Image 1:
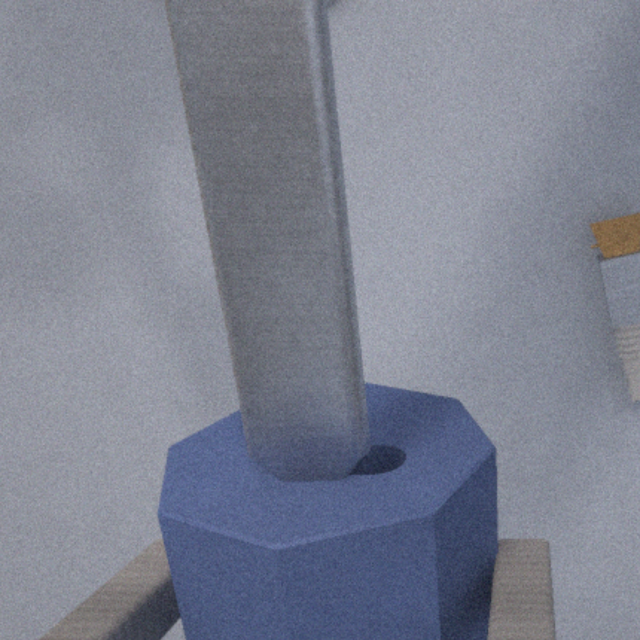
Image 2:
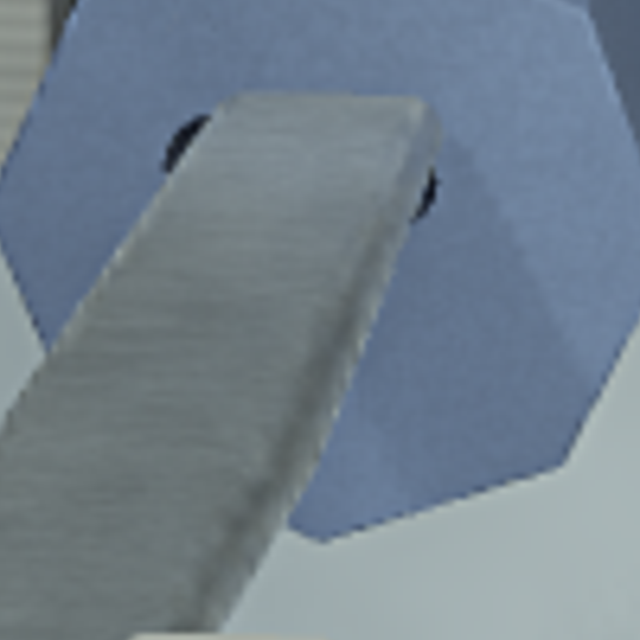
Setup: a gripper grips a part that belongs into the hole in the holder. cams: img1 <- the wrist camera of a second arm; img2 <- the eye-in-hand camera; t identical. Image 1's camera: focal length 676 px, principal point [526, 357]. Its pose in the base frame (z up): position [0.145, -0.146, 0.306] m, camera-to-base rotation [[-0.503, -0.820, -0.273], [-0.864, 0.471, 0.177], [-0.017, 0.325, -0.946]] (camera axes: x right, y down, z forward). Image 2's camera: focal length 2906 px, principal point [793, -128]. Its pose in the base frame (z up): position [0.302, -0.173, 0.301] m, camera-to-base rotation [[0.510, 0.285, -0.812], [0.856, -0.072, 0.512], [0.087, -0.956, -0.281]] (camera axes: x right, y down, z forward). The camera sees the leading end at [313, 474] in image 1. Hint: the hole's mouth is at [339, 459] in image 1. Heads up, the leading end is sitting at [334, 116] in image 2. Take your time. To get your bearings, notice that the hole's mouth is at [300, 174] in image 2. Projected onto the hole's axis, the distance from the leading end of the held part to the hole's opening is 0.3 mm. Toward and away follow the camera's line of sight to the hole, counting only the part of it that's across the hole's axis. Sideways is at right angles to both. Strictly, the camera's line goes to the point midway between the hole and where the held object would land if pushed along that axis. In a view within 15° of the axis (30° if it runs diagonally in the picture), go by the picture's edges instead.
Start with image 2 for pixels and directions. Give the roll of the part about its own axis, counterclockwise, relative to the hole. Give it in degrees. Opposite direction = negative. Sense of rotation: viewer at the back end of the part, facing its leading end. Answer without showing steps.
2
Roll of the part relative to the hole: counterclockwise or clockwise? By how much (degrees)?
counterclockwise, 2°
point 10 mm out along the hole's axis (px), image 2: [278, 225]
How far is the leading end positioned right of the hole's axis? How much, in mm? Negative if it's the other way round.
0.6
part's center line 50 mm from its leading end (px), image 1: [260, 95]
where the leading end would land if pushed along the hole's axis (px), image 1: [314, 476]
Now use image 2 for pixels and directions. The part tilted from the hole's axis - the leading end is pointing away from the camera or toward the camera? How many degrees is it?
away, 3°
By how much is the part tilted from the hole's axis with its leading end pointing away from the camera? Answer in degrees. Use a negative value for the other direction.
3
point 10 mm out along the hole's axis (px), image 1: [332, 397]
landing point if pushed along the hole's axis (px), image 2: [335, 115]
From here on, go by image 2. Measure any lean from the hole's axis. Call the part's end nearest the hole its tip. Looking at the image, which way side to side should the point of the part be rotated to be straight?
Left
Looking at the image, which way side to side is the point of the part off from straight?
Right
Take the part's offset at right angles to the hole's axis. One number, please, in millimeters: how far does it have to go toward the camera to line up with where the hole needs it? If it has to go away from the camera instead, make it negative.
-5.2 mm
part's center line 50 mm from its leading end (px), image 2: [200, 367]
